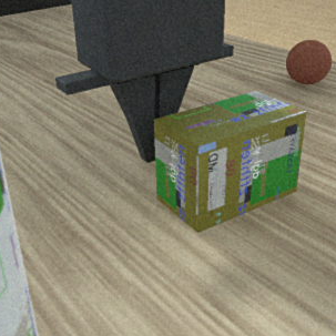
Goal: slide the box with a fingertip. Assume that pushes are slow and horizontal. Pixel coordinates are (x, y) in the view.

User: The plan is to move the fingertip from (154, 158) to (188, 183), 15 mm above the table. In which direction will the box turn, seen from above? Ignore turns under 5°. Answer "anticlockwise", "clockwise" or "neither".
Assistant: anticlockwise
